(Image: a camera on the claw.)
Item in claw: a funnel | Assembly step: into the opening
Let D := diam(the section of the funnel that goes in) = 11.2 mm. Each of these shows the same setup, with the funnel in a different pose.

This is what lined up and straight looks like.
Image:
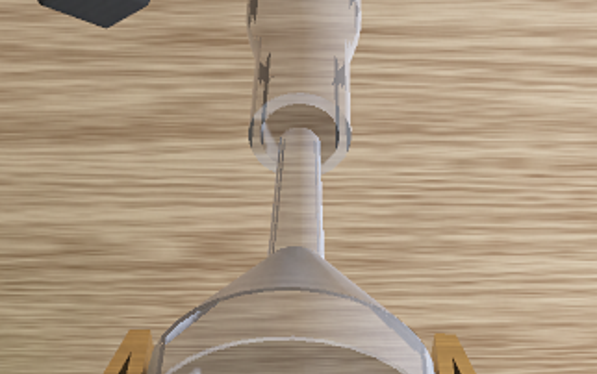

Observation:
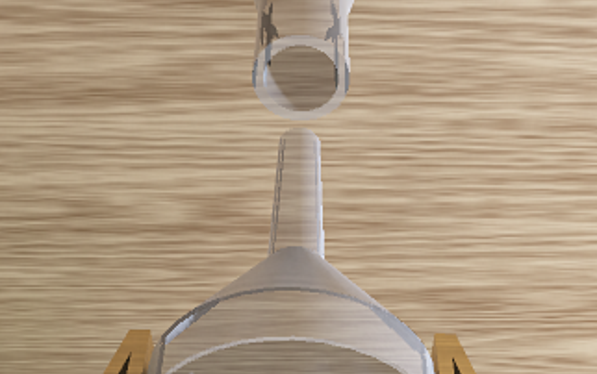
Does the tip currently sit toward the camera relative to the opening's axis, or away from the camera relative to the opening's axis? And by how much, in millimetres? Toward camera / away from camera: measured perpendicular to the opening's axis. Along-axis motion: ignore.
Away, 2.1 mm

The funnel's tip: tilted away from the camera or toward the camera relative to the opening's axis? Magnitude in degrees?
0°
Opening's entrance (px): (300, 79)
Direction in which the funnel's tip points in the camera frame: [0.01, -0.77, 0.63]
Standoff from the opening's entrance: 21.9 mm

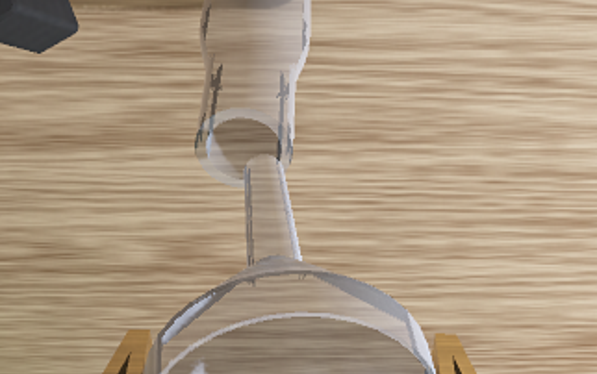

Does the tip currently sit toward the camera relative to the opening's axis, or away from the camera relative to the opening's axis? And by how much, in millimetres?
Toward, 1.6 mm

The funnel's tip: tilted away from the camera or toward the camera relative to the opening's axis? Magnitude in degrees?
Away, 7°
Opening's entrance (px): (243, 149)
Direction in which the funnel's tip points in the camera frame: [-0.10, -0.69, 0.72]
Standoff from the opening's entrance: 9.5 mm

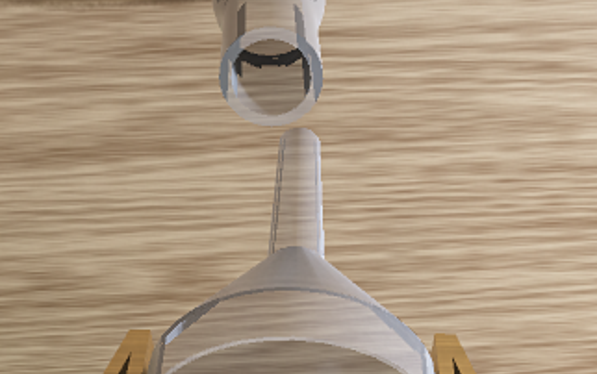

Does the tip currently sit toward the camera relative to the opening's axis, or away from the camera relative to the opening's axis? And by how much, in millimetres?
Away, 11.2 mm

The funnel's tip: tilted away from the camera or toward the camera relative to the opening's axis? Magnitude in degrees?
Toward, 8°
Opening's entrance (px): (271, 78)
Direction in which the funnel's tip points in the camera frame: [0.01, -0.77, 0.63]
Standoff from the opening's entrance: 9.4 mm

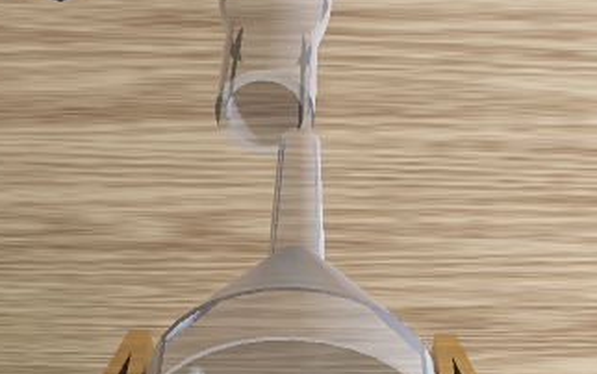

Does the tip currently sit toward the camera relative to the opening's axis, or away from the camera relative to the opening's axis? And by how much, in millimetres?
Toward, 0.8 mm

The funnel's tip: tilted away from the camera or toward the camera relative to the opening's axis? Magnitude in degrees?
Away, 1°
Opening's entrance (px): (264, 114)
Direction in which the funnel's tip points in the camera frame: [0.01, -0.77, 0.63]
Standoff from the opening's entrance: 11.0 mm
